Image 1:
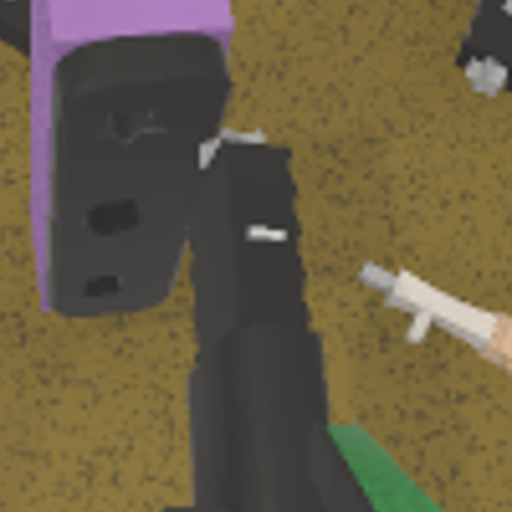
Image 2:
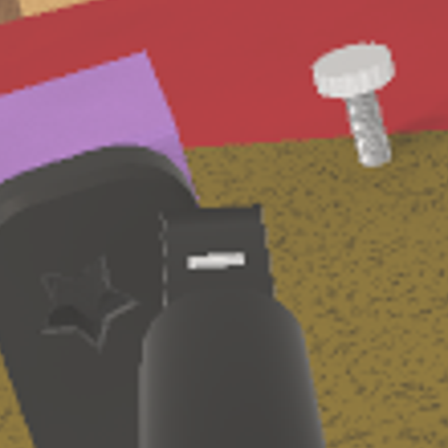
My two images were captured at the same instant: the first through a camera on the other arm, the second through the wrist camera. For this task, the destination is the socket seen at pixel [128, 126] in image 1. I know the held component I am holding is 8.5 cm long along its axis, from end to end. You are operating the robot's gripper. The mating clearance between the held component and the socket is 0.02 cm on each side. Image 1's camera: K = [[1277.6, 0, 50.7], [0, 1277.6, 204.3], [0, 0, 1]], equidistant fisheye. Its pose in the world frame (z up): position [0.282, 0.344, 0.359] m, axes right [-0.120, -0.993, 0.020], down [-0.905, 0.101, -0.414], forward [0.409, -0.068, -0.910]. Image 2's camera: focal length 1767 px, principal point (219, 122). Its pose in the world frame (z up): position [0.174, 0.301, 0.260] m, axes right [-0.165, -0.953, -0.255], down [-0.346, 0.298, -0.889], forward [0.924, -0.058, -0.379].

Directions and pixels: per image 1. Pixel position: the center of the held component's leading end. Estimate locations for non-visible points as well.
(233, 143)
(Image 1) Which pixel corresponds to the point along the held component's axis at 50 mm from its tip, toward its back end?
(256, 401)
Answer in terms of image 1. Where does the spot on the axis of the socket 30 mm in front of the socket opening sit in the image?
(153, 277)
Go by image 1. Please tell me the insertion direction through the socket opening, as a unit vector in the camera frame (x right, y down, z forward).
[-0.12, -0.90, 0.41]
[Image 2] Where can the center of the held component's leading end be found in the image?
(214, 266)
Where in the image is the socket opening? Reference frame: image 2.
(84, 303)
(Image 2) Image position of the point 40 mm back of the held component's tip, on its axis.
(227, 403)
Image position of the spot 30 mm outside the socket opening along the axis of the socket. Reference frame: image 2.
(108, 413)
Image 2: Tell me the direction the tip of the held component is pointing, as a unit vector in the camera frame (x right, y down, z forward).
[-0.04, -0.30, 0.95]
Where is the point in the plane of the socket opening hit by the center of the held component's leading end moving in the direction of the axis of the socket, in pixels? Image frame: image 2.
(206, 245)
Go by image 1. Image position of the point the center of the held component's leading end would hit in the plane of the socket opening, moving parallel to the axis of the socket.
(226, 110)
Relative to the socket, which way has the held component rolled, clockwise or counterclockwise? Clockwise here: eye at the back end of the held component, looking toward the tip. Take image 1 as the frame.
Clockwise
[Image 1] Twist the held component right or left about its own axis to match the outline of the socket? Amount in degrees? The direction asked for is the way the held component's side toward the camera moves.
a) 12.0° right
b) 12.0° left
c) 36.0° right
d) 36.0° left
b
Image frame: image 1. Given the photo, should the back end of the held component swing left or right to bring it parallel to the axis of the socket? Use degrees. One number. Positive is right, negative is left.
5.3
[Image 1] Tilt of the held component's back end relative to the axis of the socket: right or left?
Left
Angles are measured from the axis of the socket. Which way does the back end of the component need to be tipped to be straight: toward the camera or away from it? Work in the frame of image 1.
The back end needs to be tipped away from the camera.
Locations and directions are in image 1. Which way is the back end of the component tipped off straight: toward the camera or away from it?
The back end is tipped toward the camera.
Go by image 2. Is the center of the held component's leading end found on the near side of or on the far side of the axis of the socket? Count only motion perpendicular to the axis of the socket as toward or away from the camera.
Near side
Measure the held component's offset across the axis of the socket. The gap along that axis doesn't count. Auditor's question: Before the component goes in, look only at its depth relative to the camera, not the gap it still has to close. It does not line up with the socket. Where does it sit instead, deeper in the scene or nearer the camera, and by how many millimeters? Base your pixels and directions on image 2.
Nearer the camera, 3.1 mm
